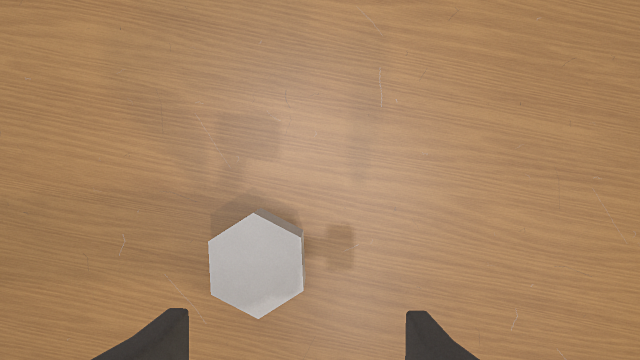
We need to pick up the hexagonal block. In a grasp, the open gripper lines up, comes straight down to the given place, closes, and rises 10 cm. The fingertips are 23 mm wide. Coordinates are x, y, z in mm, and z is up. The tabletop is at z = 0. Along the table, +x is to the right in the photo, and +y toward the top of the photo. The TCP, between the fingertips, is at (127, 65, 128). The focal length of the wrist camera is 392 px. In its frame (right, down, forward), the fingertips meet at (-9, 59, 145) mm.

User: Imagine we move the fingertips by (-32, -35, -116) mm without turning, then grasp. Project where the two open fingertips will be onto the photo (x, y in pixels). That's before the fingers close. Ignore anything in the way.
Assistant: (200, 315) and (319, 316)

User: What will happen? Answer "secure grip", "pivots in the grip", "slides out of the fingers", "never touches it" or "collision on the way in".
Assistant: slides out of the fingers

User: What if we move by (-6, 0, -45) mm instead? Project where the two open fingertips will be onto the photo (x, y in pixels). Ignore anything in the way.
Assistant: (208, 298) and (374, 300)

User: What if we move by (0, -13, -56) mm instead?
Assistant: (226, 316) and (382, 318)

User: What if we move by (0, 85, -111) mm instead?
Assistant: (246, 133) and (370, 134)

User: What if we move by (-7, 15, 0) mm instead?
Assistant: (170, 298) and (387, 300)

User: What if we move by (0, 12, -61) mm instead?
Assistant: (228, 265) and (380, 267)

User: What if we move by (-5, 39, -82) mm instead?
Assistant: (227, 209) and (366, 210)

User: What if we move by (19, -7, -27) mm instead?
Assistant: (253, 328) and (436, 330)

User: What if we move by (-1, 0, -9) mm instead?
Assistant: (194, 329) and (397, 331)
